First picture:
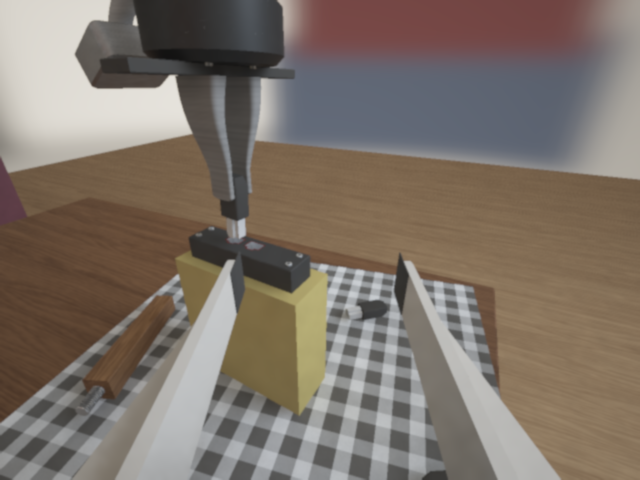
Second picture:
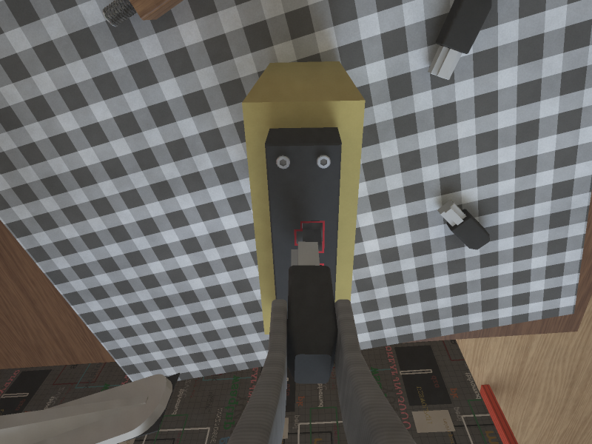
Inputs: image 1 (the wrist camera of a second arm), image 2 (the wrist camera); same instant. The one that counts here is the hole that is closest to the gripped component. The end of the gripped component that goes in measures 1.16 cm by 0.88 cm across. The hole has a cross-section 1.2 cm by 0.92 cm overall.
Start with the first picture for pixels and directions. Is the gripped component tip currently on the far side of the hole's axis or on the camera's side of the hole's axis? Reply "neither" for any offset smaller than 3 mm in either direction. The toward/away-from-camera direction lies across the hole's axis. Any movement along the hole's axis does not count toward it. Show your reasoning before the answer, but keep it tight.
The first picture: tip at [236, 234], hole at [235, 239]
The second picture: tip at [307, 254], hole at [312, 237]
Let g be the gap along the axis, d the offset away from the first picture's camera, and s the offset to the right in the first picture
s ≈ 1.1 mm
In the first picture it looks 3.3 mm out along the axis: 0.89 g + 0.45 d = 3.3
In the second picture it looks 6.0 mm out along the axis: 0.55 g - 0.59 d + 0.6 s = 6.0
Solving: g = 5.6 mm, d = -3.8 mm
So: Camera's side

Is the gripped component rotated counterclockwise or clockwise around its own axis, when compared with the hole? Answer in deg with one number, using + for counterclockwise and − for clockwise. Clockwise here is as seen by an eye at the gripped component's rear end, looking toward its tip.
-3

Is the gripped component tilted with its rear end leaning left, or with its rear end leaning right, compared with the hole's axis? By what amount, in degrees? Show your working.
Tip at [236, 234]
30 mm back along its center line: [233, 195]
If it were straight, that would be at [231, 195]
The difference has a component of 2.2 px right
At about 1.51 px/mm, that's 2.2 / 1.51 = 1.5 mm
Its rear end leans asin(1.5 / 30) = 3° that way, so its tip points left
So: Right, 3°

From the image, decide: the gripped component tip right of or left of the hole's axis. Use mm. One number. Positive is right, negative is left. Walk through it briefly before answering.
Tip at [236, 234], hole at [235, 239]
Gap along the axis ≈ 5.7 mm
Pushed straight in, it lands at [237, 241]
Its miss has a component of 1.5 px right
Scale that way ≈ 1.4 px/mm
Offset = 1.5 / 1.4 = 1.1 mm
So: 1.1
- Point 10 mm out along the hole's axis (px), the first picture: [234, 227]
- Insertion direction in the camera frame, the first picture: [-0.01, 0.89, 0.46]
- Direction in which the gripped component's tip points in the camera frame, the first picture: [-0.06, 0.89, 0.46]
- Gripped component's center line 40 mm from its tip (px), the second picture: [311, 354]
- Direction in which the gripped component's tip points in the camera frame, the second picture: [0.00, -0.55, 0.84]
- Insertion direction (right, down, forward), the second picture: [0.02, -0.51, 0.86]
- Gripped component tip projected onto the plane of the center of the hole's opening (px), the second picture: [307, 245]

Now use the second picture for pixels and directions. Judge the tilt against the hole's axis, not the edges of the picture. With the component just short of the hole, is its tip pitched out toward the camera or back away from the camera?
Out toward the camera

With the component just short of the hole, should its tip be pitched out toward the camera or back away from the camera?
Back away from the camera

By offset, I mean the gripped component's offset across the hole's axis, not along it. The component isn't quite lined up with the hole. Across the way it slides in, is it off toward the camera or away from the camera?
away

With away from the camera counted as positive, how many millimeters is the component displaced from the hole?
3.5 mm
